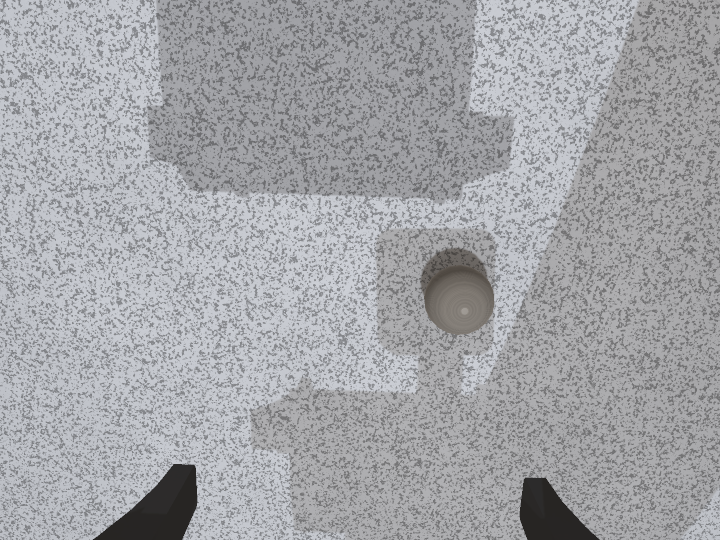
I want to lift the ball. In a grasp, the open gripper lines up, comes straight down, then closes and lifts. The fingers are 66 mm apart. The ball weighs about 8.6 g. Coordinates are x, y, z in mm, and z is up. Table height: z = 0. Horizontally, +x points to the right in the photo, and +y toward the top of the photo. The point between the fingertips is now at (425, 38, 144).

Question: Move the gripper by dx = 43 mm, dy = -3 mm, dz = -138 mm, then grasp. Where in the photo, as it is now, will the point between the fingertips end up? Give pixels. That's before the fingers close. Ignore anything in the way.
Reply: (460, 299)

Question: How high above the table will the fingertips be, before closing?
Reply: 6 mm

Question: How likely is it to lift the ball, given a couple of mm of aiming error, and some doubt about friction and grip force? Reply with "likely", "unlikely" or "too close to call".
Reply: likely
